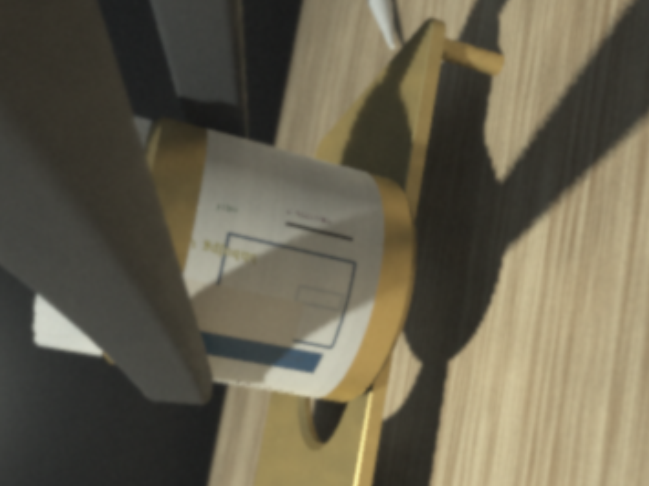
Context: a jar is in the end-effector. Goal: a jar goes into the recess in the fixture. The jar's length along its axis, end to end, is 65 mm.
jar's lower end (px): (364, 290)
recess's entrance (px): (327, 345)
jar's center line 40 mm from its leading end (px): (190, 252)
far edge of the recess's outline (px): (305, 337)
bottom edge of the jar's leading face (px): (344, 392)
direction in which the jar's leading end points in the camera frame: [0.95, 0.20, 0.25]
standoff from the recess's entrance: 2.9 mm
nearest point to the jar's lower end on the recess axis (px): (317, 343)
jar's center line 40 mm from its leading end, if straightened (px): (189, 253)
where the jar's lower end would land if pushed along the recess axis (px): (376, 293)
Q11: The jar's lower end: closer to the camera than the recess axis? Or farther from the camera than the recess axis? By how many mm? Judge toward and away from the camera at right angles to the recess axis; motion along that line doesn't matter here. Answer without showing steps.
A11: closer, 31.0 mm
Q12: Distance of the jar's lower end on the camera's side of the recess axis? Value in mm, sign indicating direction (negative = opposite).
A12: 31.0
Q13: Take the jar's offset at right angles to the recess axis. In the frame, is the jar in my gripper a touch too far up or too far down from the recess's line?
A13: up
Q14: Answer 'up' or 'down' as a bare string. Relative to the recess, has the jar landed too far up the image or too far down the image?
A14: up
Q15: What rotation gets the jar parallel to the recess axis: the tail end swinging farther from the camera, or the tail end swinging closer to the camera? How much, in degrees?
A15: farther, 4°
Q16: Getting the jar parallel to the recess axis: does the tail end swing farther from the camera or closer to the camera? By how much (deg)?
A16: farther, 4°
